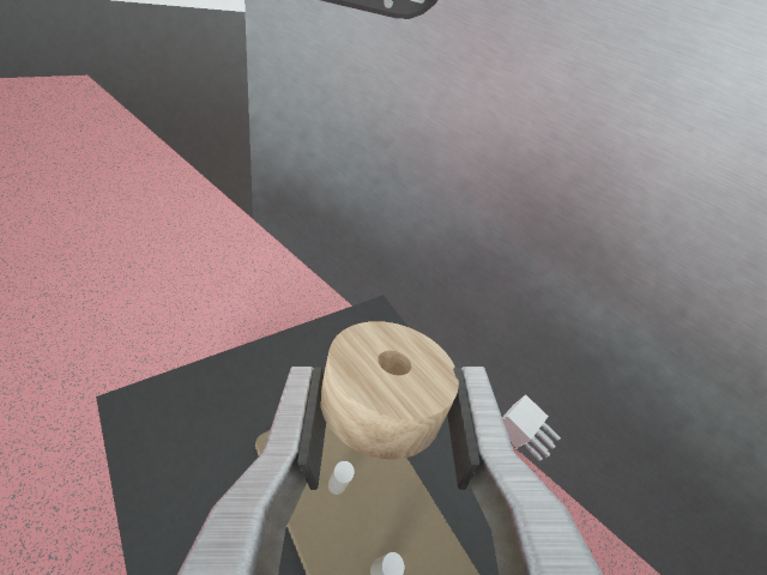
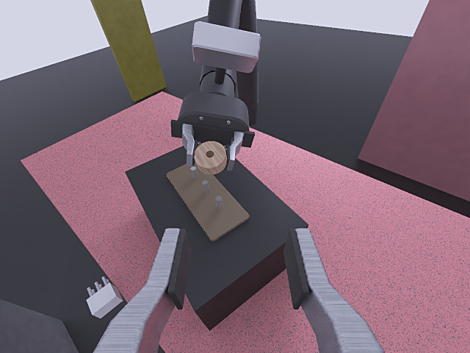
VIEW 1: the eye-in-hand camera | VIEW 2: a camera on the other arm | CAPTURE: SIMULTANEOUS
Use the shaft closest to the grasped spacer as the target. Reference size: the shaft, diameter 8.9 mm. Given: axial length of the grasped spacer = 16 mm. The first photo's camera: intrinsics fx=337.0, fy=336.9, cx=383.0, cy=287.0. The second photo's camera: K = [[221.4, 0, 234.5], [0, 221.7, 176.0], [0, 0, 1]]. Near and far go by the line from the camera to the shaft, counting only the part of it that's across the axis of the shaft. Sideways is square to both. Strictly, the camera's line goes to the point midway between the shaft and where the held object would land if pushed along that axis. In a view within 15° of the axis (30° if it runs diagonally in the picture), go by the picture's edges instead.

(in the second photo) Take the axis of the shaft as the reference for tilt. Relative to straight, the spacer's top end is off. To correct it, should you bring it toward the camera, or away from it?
away
